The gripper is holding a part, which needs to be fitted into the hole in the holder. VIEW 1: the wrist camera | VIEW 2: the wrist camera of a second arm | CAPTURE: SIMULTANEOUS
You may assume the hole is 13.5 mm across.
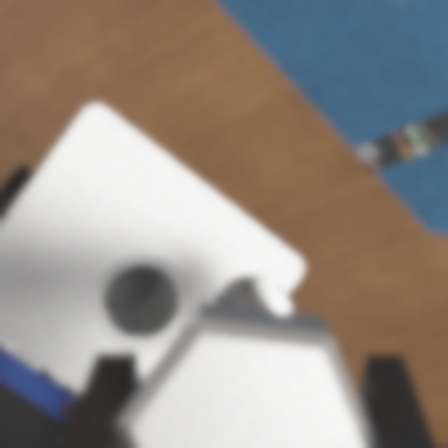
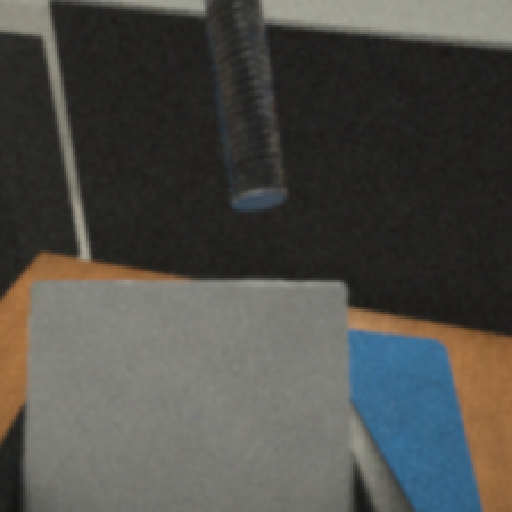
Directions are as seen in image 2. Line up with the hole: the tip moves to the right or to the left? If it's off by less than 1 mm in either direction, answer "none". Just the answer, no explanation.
left
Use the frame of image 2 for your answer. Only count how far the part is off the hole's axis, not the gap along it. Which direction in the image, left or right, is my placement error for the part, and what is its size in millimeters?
Right, 9.7 mm
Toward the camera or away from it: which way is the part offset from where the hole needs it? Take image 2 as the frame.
Away
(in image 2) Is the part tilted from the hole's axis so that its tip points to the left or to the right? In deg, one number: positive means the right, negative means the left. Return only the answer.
7
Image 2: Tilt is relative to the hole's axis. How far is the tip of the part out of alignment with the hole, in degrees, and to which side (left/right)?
7 degrees, right
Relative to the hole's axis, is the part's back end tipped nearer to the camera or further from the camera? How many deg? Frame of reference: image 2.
7° nearer
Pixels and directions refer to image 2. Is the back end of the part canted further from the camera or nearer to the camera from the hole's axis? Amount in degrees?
7° nearer
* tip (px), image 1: [251, 310]
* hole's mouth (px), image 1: [142, 303]
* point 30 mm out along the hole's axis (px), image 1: [156, 329]
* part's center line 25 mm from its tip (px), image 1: [251, 335]
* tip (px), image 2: [259, 201]
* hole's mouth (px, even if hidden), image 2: [210, 310]
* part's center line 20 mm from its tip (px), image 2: [246, 105]
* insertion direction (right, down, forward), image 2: [0.00, 0.99, -0.10]
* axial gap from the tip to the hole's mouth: 2.55 cm
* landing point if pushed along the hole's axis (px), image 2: [261, 323]
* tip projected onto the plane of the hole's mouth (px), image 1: [227, 290]
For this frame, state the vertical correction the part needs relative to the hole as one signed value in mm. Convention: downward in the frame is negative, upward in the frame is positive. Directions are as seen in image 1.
-1.9 mm
